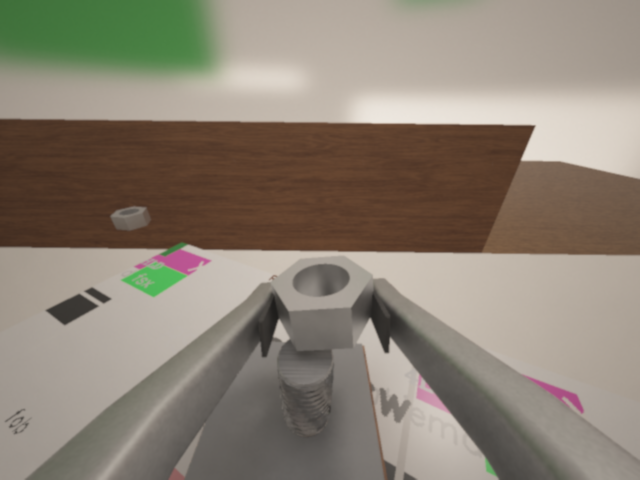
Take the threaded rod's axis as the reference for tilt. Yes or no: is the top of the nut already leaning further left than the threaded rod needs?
yes
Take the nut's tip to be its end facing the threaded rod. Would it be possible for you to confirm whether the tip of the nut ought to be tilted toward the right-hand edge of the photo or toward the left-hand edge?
It ought to be tilted toward the left-hand edge.
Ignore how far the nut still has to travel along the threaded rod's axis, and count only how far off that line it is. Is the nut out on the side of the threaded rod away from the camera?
Yes
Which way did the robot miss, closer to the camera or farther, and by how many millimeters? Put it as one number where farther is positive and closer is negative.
+18 mm
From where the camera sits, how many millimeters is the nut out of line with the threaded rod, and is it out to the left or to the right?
9 mm, to the right
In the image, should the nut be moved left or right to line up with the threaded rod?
Left
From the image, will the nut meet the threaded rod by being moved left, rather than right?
Yes
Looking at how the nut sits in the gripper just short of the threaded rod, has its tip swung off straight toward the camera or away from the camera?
Its tip has swung 6° toward the camera.
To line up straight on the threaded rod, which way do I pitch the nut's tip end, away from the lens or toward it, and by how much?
Away from the lens, 6°
